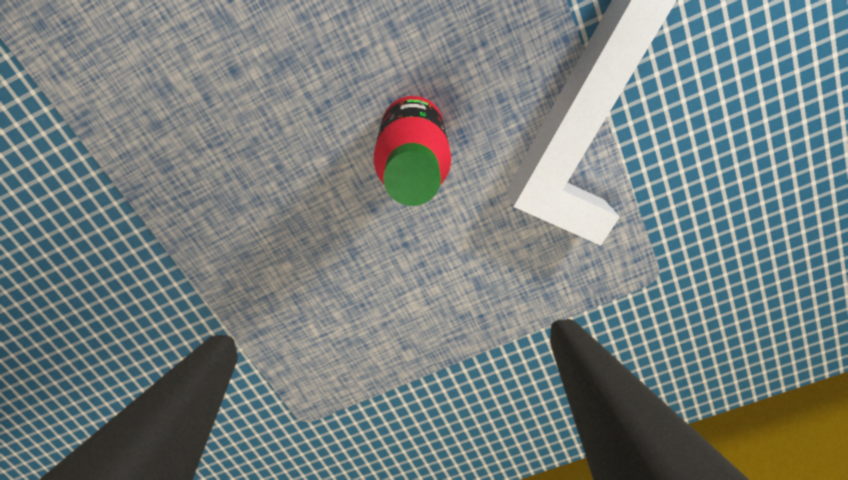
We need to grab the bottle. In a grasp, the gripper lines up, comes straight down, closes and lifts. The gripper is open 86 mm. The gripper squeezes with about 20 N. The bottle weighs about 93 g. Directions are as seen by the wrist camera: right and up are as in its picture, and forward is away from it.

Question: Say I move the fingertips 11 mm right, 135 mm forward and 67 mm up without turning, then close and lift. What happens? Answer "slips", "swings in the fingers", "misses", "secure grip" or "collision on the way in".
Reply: secure grip

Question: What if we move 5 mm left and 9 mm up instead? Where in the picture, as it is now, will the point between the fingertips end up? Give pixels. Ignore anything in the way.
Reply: (376, 306)

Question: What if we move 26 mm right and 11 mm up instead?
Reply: (488, 298)

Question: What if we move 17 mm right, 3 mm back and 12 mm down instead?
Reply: (455, 386)

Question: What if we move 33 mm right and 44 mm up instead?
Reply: (513, 178)
